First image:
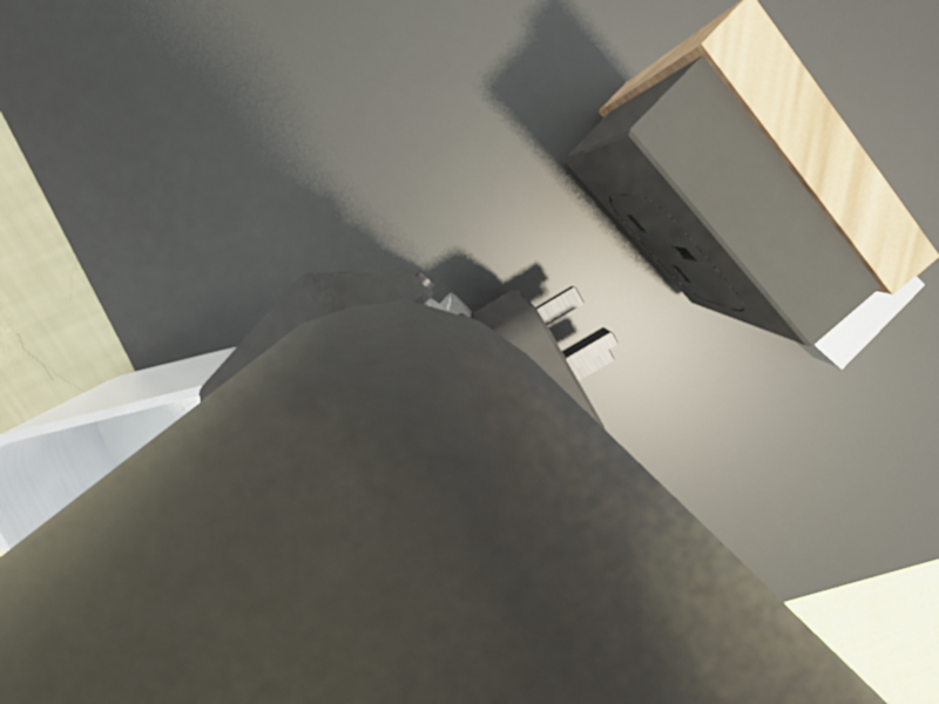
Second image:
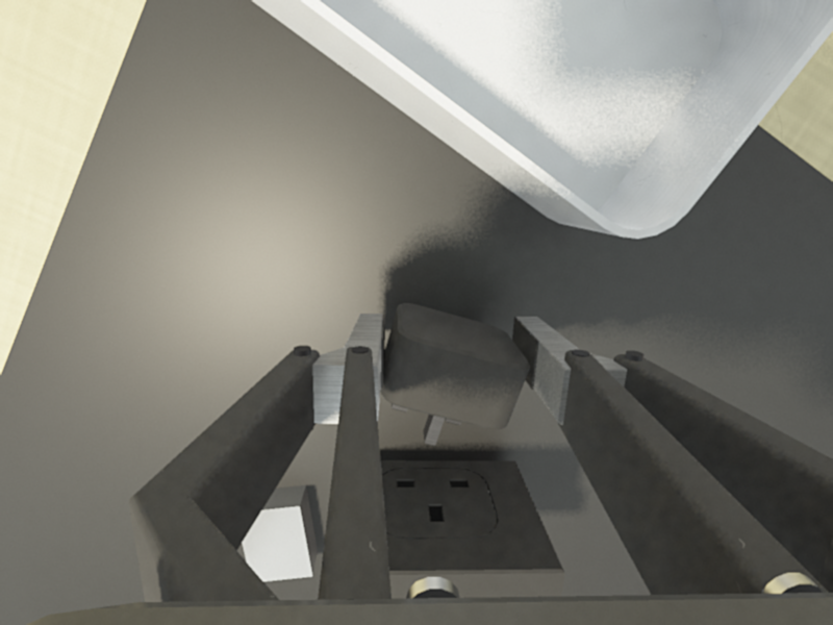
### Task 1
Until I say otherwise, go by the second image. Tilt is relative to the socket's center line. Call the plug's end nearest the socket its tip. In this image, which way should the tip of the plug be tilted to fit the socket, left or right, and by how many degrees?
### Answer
Right, 15 degrees
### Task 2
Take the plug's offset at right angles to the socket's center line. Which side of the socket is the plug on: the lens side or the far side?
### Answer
the far side
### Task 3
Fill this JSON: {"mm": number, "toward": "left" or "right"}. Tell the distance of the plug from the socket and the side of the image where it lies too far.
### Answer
{"mm": 4, "toward": "left"}
